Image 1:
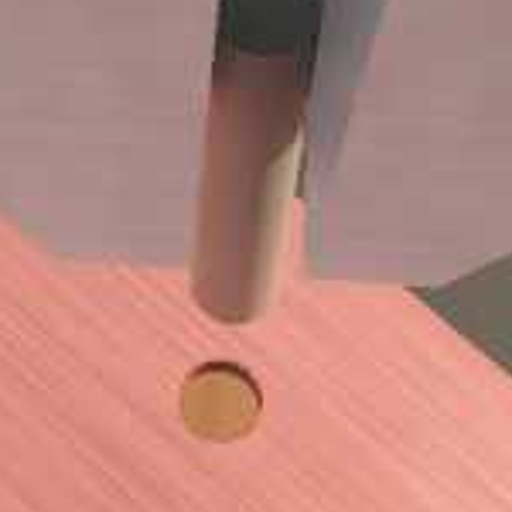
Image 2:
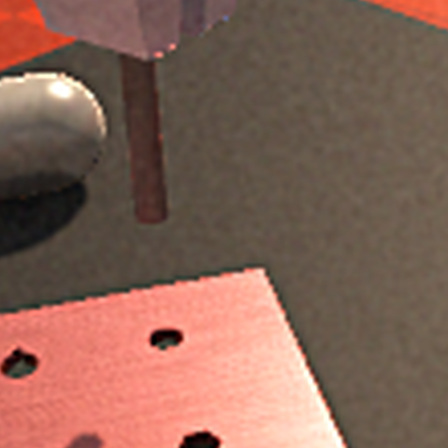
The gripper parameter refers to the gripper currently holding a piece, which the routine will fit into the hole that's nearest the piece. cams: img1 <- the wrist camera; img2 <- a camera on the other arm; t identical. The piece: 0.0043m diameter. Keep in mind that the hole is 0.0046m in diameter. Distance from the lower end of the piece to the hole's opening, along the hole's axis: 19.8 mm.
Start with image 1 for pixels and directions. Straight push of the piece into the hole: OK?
Yes. It's lined up and straight, so slide it straight in.
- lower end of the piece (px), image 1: (234, 282)
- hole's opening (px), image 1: (218, 400)
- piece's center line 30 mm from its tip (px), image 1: (263, 32)
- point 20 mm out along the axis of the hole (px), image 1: (233, 281)
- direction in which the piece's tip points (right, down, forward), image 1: [0.02, 0.35, 0.94]
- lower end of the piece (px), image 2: (152, 215)
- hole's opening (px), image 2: (165, 338)
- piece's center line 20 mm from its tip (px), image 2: (138, 73)
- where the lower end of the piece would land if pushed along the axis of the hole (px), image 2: (165, 338)
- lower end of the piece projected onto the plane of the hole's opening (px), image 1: (219, 399)
